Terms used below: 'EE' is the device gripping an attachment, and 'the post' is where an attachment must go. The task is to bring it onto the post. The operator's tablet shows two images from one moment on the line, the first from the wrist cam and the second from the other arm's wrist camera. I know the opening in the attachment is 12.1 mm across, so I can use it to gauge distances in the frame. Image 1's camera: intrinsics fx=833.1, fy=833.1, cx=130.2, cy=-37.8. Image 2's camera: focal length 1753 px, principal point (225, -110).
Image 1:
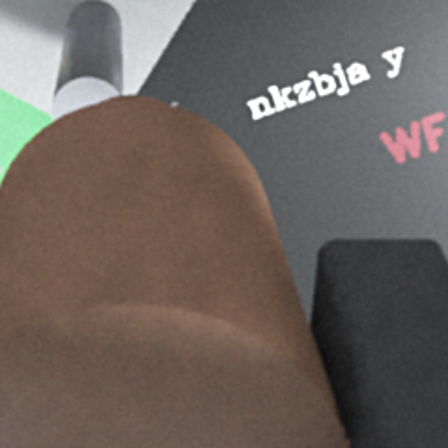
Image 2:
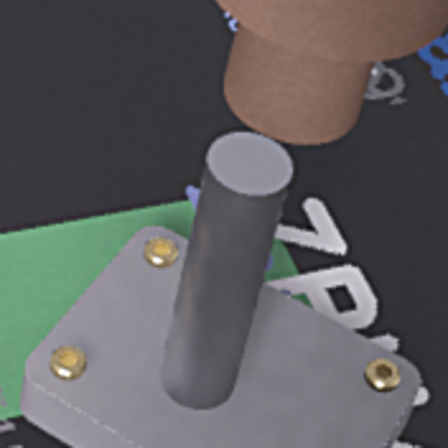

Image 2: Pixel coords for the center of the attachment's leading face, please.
(291, 96)
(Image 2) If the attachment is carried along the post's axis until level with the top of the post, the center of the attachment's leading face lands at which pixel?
(264, 199)
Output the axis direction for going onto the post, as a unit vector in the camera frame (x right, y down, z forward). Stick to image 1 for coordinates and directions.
[-0.02, -0.22, 0.97]
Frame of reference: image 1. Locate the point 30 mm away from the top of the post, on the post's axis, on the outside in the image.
(80, 213)
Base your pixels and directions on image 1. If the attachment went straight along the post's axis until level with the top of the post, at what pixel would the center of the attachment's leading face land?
(128, 101)
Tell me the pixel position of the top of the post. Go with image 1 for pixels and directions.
(88, 111)
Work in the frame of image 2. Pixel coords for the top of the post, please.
(250, 163)
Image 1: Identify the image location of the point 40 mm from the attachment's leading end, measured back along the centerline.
(130, 355)
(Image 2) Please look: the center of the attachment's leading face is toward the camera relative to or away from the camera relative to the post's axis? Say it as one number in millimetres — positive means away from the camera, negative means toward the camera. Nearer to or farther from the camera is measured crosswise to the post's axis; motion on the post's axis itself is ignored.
-5.7
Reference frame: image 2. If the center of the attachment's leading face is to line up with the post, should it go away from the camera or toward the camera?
Away
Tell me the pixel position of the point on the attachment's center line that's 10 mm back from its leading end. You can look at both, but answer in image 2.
(308, 34)
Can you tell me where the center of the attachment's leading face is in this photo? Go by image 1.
(130, 154)
